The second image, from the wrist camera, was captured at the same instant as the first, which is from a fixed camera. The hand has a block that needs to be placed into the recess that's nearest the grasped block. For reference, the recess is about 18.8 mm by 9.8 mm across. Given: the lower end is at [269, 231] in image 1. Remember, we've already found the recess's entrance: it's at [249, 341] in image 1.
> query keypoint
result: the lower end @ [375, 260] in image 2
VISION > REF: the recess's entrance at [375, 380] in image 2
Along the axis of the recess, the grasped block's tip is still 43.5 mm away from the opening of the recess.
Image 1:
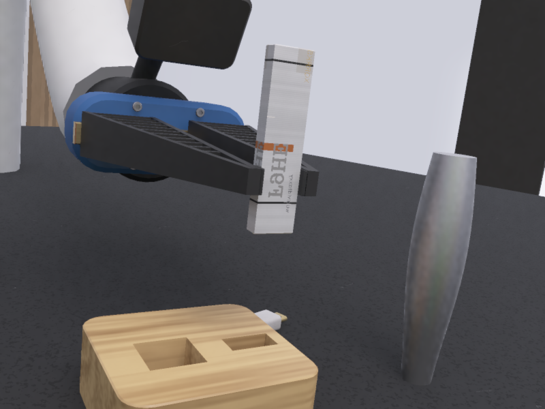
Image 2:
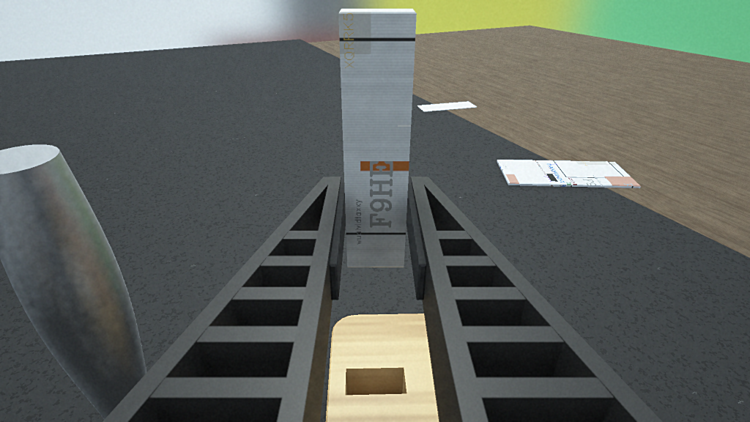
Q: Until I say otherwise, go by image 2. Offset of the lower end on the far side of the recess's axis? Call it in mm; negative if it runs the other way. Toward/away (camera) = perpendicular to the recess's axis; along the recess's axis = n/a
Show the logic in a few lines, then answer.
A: Image 2: lower end at [375, 260], recess at [375, 380]
Image 1: lower end at [269, 231], recess at [249, 341]
Let g be the gap along the axis, d the offset away from image 2's camera, and s the offset to the right in image 2
s ≈ -0.3 mm
In image 2 it looks 30.4 mm out along the axis: 0.61 g + 0.79 d = 30.4
In image 1 it looks 37.7 mm out along the axis: 0.91 g - 0.37 d - 0.2 s = 37.7
Solving: g = 43.4 mm, d = 5.0 mm
So: +5.0

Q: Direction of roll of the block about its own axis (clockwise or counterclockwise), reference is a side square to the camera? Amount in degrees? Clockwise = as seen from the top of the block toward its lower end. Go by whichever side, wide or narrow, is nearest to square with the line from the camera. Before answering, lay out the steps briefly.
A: Across its lower end, its midline runs from [347, 260] to [403, 260]
Square to the camera, that would run from [347, 260] to [403, 261]
So it's rolled about 1° counterclockwise
So: counterclockwise, 1°

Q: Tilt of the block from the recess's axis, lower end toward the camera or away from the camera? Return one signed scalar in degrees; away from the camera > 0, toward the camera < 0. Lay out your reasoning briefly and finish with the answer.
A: If it were straight, the block would be seen about 53° from end-on
It's seen about 53° from end-on
Its top leans 53 - 53 = 0°
So: 0

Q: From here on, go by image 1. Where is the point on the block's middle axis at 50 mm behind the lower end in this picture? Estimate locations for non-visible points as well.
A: [286, 86]

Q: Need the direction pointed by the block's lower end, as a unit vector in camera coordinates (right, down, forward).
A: [-0.11, 0.98, 0.19]

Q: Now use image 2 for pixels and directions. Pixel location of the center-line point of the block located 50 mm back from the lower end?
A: [376, 74]

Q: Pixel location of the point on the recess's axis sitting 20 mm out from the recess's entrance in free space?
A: [375, 335]

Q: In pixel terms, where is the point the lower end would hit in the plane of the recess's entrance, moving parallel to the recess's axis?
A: [374, 367]

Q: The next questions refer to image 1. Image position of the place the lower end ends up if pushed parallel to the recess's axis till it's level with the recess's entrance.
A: [256, 347]

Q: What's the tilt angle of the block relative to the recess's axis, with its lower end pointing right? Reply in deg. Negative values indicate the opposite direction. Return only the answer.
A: 0
